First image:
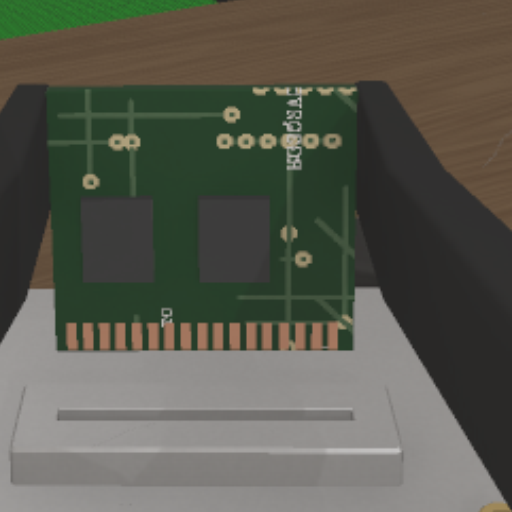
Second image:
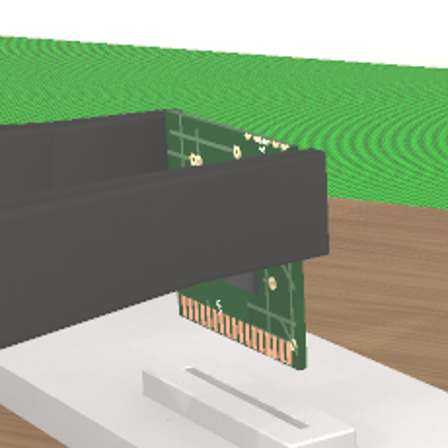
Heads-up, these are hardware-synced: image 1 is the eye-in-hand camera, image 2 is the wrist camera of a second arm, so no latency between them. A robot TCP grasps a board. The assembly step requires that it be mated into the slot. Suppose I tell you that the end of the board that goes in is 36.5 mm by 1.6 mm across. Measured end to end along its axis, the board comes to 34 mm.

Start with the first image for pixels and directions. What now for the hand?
It's lined up and straight, so slide it straight in.
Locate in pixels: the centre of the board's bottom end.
(204, 347)
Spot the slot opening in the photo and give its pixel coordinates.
(205, 414)
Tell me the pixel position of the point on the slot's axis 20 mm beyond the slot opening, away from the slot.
(203, 268)
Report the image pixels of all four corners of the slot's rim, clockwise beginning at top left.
(59, 408), (351, 408), (353, 419), (57, 419)
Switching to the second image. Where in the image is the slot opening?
(243, 395)
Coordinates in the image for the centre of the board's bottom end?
(240, 341)
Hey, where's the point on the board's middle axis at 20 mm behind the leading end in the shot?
(233, 218)
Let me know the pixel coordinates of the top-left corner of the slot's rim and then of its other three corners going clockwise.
(182, 368), (192, 366), (311, 425), (300, 428)
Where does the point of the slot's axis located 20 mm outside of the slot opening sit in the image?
(237, 276)
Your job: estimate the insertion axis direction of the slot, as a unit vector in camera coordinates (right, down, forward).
[0.00, 0.91, 0.41]
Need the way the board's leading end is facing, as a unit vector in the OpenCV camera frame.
[0.00, 0.91, 0.41]
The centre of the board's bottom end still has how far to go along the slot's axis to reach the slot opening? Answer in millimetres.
9.3 mm
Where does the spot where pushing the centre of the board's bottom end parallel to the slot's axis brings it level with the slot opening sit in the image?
(243, 395)
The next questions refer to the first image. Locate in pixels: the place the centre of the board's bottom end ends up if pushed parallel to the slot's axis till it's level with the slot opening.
(205, 414)
